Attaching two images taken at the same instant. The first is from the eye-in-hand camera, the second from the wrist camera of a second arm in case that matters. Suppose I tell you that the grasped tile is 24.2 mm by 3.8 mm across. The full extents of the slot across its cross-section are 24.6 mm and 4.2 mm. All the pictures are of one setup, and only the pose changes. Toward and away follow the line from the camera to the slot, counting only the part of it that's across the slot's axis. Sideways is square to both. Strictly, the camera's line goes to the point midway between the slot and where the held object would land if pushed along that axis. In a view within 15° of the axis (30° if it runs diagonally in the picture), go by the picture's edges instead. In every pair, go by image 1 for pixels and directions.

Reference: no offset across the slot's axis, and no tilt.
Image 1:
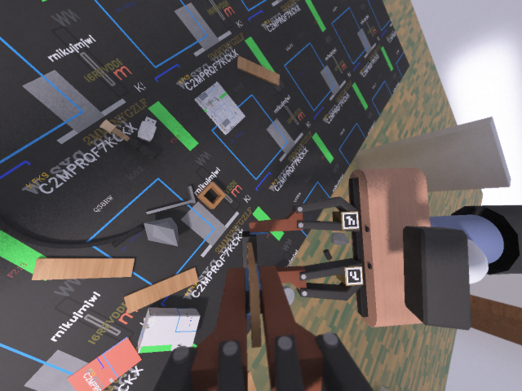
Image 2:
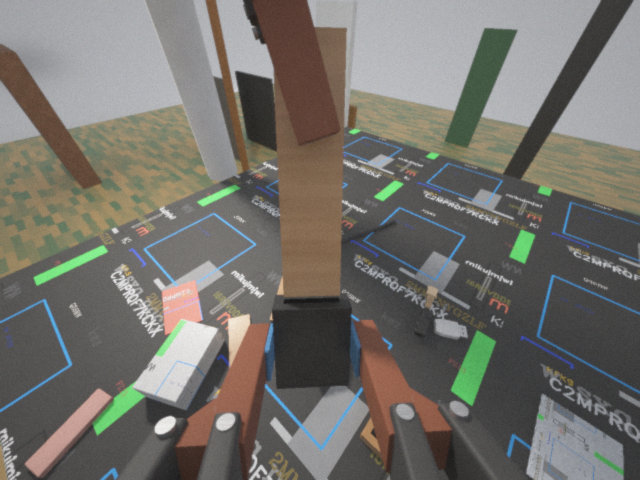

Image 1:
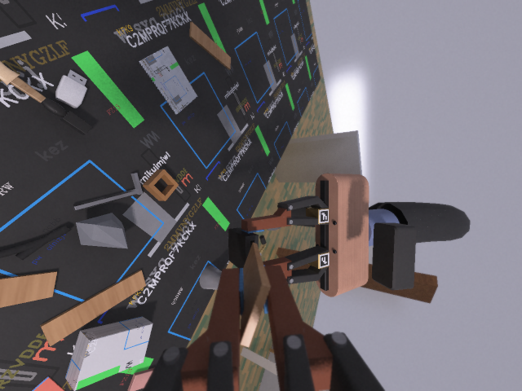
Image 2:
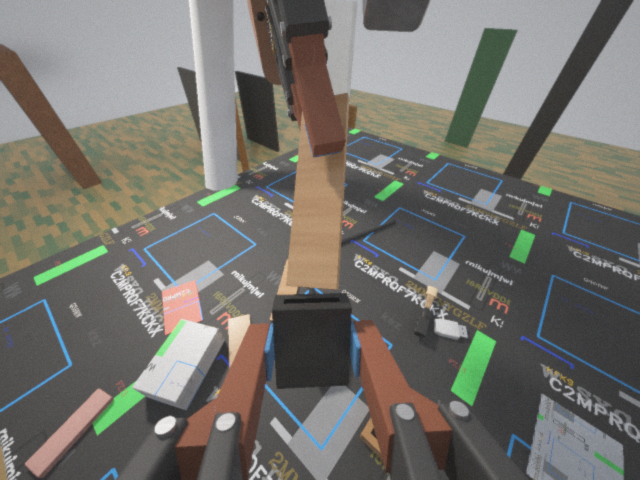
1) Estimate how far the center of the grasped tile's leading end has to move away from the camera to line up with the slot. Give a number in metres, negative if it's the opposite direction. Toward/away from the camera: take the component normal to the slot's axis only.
+0.0039
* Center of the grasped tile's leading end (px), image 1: (249, 256)
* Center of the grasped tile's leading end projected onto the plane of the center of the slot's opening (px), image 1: (247, 255)
